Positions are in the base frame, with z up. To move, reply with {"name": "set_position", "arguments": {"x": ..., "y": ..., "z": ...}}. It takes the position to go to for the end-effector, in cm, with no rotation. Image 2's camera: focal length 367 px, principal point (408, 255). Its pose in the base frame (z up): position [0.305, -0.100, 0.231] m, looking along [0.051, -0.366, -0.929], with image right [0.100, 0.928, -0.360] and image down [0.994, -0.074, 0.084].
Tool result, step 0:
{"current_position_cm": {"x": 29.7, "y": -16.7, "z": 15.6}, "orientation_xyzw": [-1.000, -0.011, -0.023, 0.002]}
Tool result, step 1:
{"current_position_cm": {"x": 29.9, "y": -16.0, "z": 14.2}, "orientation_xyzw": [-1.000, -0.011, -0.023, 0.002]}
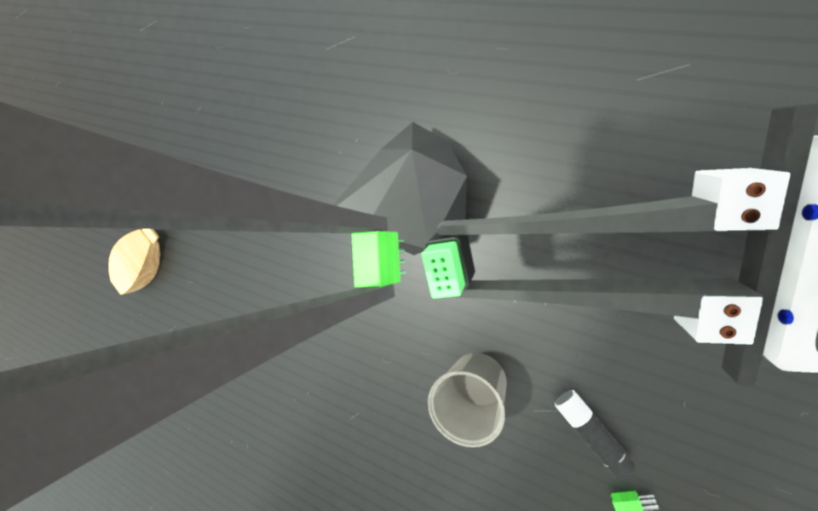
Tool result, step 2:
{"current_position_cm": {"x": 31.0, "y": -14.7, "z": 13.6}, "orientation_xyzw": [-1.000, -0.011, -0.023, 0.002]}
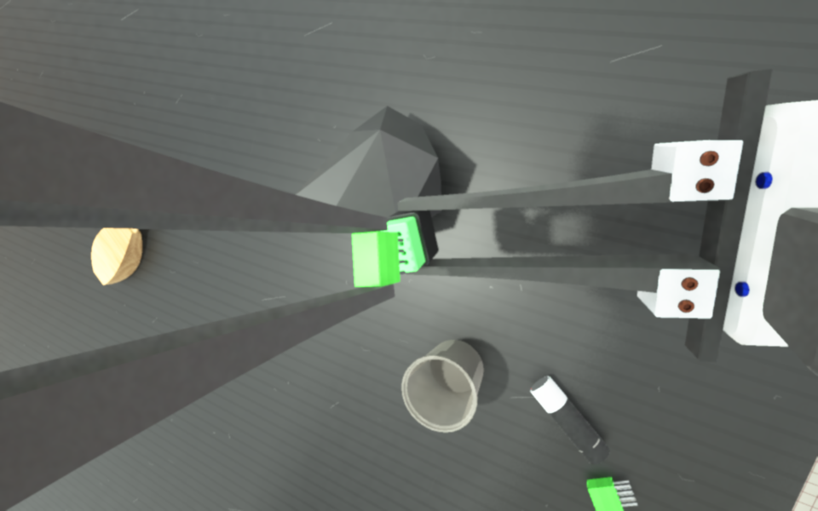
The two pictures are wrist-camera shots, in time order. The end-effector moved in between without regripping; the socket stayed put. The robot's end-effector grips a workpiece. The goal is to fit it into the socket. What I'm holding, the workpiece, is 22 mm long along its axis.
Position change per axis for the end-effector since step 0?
{"x": 1.3, "y": 2.0, "z": -2.0}
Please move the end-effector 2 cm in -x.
{"name": "set_position", "arguments": {"x": 29.0, "y": -14.7, "z": 13.6}}
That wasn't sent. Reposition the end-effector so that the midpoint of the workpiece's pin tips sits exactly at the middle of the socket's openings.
{"name": "set_position", "arguments": {"x": 30.8, "y": -15.1, "z": 12.7}}
